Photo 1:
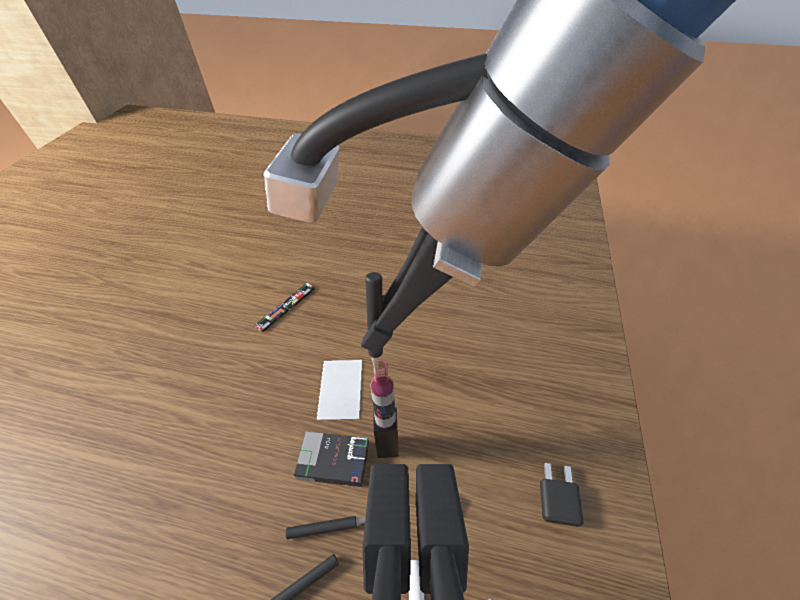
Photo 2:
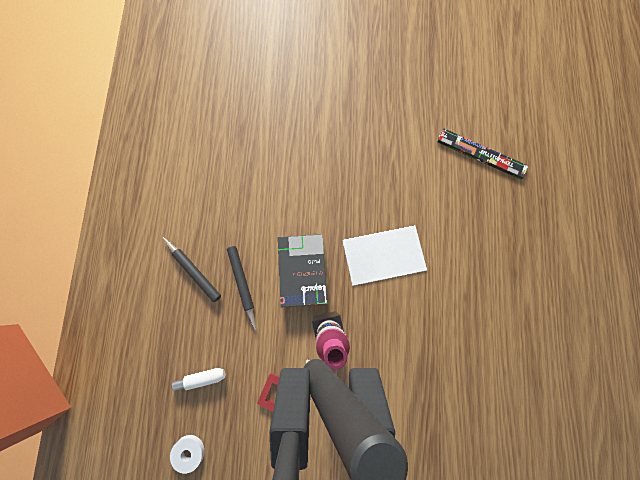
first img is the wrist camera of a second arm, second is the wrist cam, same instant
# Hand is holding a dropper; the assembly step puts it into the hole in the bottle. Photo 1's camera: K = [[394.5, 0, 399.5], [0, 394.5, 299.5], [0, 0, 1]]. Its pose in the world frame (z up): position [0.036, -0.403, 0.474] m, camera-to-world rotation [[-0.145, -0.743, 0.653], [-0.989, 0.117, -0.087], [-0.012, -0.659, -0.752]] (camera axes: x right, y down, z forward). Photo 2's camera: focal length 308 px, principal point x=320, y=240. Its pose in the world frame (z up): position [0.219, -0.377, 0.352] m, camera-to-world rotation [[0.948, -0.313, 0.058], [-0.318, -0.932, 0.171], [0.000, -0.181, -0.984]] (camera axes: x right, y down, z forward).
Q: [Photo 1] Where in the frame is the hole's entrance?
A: x=380, y=365

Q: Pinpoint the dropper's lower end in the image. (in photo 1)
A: x=376, y=372

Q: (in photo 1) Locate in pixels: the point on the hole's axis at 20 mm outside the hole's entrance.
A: x=379, y=351

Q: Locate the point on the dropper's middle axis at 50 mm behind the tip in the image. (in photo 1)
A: x=374, y=327

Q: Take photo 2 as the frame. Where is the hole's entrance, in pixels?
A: x=335, y=357

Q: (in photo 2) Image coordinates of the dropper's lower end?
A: x=307, y=361

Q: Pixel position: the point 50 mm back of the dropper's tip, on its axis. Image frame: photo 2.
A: x=329, y=393

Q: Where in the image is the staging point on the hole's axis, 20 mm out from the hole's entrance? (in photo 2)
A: x=337, y=365

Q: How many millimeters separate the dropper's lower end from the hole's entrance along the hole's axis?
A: 10 mm

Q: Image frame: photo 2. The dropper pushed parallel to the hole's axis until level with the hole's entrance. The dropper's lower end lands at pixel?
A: x=308, y=357

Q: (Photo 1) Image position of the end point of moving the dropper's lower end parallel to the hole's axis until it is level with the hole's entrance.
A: x=376, y=379

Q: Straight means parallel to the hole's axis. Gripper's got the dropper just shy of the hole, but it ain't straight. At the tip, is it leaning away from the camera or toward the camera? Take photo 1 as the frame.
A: Toward

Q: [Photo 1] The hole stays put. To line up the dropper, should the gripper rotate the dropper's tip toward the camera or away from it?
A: Rotate the tip 10° away from the camera.

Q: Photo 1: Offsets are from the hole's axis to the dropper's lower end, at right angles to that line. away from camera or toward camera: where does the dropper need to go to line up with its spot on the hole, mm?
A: away from camera, 13 mm

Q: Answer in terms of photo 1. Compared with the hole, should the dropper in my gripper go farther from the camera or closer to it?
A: It should go farther from the camera.

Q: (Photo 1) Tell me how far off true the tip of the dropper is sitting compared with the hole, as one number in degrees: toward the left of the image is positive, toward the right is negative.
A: 3°

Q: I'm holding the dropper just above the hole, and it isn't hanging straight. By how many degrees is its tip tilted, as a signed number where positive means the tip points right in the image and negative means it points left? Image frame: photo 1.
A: -3°

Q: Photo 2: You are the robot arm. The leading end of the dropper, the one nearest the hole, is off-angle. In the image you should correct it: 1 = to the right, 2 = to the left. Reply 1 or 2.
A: 1

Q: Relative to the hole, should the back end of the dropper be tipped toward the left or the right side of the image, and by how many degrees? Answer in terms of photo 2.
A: Toward the left side, 10 degrees
